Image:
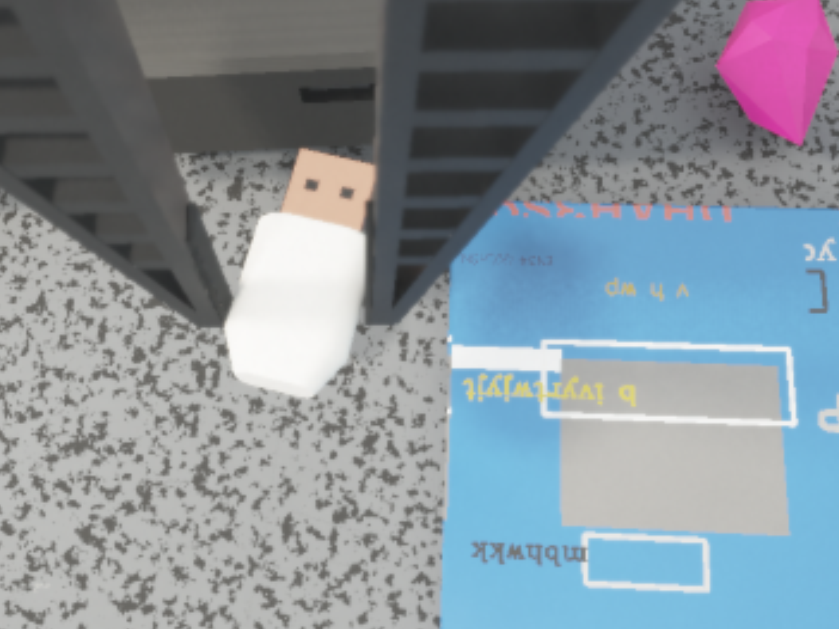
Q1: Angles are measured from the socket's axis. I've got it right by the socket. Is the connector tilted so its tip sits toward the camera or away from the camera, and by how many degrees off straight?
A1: Tip away from the camera, 3°
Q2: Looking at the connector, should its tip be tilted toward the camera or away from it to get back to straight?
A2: toward
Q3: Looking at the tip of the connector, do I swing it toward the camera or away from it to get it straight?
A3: Toward
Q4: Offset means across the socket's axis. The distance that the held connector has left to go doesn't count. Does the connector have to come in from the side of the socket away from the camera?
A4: No
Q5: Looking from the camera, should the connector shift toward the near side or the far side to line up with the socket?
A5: Far side
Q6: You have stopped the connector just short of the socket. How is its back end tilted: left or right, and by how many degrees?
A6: Left, 15°
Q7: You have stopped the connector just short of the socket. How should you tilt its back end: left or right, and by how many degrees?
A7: Right, 15°
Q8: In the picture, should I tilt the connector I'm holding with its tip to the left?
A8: Yes
